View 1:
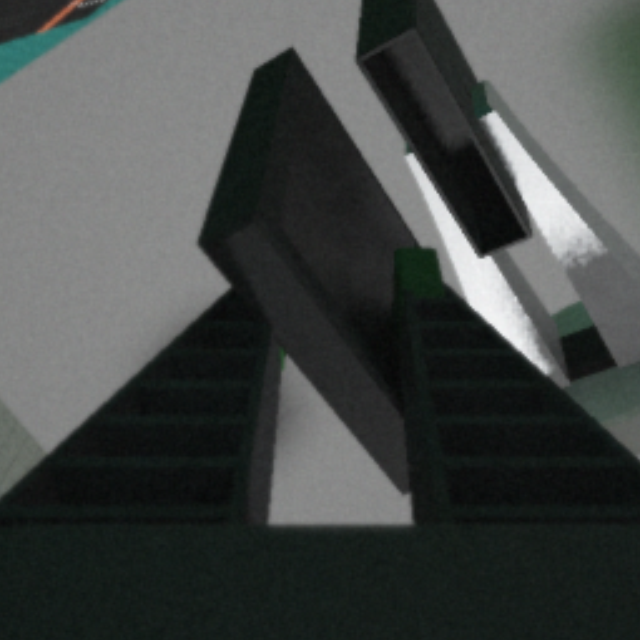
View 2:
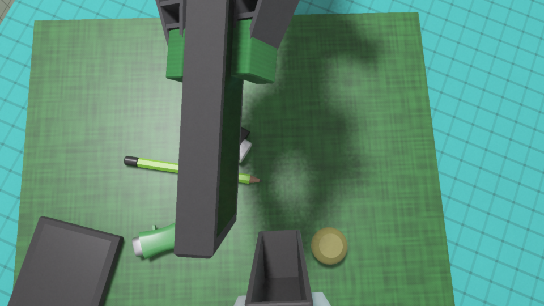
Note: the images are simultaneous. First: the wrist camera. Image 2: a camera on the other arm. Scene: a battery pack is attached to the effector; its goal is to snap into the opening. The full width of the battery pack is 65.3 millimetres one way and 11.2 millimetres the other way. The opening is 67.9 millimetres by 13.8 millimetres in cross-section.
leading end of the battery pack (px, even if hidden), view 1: (343,163)
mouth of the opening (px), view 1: (450,155)
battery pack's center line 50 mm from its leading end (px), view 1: (341,267)
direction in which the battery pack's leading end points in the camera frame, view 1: [0.01, -0.55, 0.84]
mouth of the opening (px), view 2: (279,257)
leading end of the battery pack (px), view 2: (211,236)
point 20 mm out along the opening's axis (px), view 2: (276,196)
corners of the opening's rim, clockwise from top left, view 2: (262,231), (296,230), (306,300), (250,302)
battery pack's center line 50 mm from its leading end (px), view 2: (218,97)
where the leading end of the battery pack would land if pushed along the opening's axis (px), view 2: (212,248)
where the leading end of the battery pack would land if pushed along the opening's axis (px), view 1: (344,155)

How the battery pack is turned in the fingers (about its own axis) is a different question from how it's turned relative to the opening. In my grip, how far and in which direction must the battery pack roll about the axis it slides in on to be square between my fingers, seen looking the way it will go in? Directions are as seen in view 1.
31.3° clockwise

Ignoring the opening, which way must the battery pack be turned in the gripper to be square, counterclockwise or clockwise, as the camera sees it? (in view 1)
It must be turned clockwise in the gripper.

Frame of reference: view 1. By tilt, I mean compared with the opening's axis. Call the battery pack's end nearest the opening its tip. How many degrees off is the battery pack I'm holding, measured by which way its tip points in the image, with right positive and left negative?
-2.9°

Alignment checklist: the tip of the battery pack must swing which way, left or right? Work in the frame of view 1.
right

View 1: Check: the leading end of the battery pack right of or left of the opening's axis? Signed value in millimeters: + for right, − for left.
-27.7

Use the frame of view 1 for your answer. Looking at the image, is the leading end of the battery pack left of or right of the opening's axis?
left

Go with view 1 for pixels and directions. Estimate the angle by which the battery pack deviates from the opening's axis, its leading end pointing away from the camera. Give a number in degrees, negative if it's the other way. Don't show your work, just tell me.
6.6

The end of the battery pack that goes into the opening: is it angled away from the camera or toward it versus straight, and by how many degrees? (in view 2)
Toward the camera, 3.7°
